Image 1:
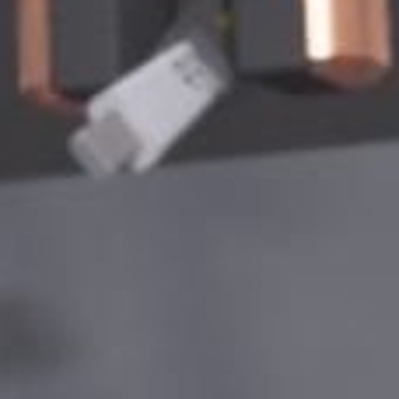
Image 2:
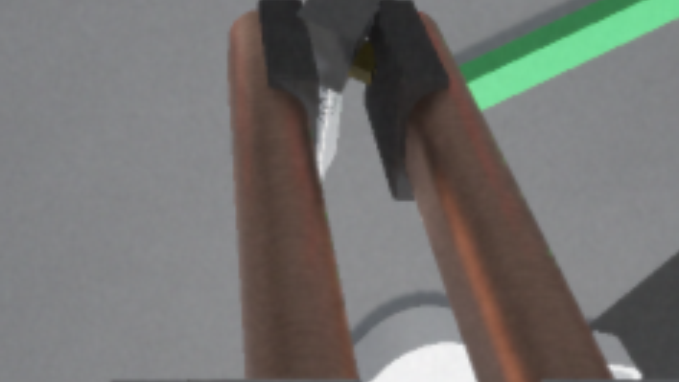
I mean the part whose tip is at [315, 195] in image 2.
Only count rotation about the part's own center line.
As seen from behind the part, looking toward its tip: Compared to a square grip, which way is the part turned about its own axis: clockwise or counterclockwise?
clockwise
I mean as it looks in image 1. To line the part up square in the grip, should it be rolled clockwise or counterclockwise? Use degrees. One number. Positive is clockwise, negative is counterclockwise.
31
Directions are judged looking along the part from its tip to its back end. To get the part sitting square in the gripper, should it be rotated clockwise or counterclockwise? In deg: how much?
clockwise, 31°
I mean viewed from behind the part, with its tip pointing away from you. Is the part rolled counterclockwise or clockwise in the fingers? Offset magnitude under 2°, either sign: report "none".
clockwise
